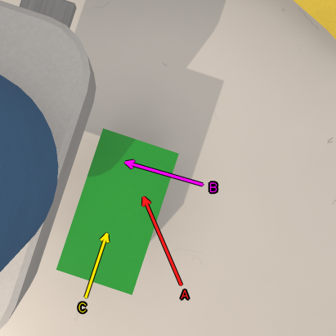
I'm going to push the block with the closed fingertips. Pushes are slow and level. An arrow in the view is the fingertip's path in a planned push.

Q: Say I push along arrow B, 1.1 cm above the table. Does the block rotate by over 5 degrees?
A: Yes
